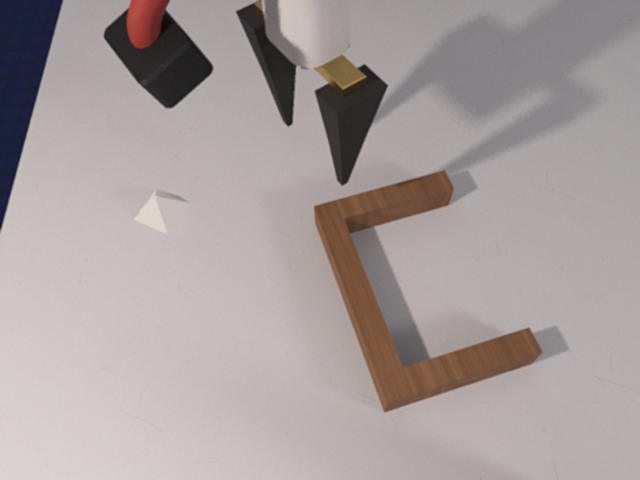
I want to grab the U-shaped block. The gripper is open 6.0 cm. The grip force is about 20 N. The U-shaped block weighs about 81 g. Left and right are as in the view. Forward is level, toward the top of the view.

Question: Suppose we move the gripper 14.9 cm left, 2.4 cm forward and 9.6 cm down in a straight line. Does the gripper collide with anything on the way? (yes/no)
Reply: yes
